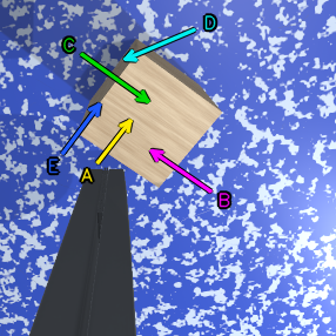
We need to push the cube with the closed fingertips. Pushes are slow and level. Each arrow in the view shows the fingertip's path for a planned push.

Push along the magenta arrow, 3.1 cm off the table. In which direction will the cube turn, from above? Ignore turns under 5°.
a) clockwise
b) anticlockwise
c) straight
a
